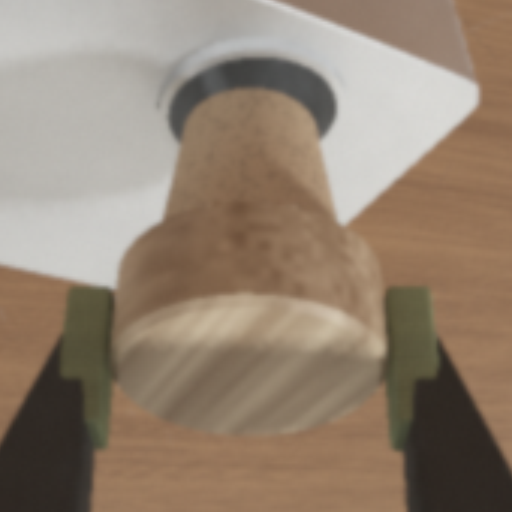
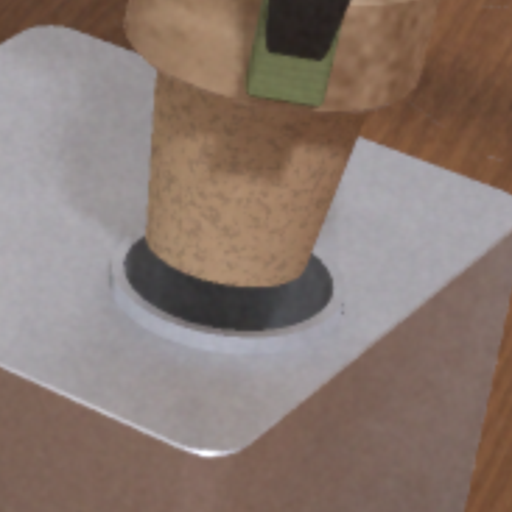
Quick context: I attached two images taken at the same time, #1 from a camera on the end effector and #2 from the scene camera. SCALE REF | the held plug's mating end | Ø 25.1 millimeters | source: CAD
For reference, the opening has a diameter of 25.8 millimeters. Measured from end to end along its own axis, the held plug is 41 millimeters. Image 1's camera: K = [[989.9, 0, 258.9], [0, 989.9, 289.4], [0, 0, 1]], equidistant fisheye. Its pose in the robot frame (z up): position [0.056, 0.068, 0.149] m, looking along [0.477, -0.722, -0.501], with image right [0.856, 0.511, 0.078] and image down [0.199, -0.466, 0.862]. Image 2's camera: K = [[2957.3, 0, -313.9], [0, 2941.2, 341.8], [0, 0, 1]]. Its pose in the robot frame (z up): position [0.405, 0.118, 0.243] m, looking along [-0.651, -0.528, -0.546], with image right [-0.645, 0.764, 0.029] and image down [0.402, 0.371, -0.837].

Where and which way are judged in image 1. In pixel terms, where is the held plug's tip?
[250, 135]
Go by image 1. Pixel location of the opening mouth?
[252, 115]
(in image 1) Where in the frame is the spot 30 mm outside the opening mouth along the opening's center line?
[269, 286]
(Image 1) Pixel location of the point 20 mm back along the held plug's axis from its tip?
[249, 242]
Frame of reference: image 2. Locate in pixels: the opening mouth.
[228, 274]
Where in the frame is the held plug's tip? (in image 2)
[225, 248]
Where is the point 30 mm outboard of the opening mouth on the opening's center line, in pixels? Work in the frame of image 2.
[260, 60]
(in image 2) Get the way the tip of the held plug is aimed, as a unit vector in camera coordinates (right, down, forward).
[-0.11, 0.87, 0.49]
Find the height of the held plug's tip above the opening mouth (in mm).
3
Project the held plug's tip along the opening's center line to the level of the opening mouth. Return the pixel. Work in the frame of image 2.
[222, 271]
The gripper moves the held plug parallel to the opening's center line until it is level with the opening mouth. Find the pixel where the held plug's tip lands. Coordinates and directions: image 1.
[248, 118]
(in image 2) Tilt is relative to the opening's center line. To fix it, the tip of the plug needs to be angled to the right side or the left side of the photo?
It needs to be angled to the right side.
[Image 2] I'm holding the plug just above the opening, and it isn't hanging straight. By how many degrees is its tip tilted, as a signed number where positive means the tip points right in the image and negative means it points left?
-4°
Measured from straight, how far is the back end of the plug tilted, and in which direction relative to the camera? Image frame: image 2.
5°, away from the camera
